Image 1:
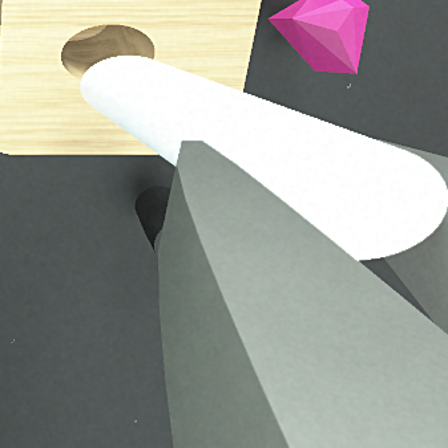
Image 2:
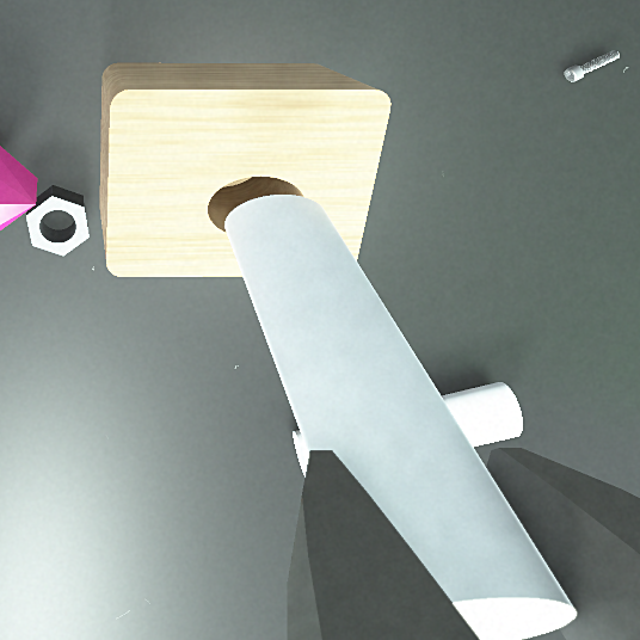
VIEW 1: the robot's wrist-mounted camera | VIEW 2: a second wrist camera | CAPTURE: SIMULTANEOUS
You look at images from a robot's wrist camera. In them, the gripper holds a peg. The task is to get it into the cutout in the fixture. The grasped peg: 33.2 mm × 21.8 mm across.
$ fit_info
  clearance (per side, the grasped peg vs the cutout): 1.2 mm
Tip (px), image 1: (127, 86)
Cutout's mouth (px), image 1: (107, 54)
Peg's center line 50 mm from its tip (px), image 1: (194, 120)
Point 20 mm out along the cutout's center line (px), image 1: (126, 74)
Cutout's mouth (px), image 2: (256, 207)
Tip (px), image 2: (275, 221)
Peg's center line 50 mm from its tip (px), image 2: (334, 342)
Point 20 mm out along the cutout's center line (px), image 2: (274, 232)
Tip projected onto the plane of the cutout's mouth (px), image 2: (256, 197)
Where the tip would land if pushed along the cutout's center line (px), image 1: (108, 64)

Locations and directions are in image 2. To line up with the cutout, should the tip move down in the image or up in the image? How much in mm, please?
Down, 4 mm

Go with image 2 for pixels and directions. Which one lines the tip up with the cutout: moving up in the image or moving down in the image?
Down

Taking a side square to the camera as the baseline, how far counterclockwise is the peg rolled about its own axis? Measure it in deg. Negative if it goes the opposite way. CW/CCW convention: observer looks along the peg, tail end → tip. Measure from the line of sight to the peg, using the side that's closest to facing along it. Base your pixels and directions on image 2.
-31.1

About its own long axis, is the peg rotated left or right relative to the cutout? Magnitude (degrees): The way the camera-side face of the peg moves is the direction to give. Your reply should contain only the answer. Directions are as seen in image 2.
0.0°

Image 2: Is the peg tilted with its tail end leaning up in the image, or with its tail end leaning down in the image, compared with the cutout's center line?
Down

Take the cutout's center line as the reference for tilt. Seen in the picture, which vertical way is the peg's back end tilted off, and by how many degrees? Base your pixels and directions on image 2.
Down, 12.5°

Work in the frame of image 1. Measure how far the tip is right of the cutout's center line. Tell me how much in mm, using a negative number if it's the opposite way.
+1
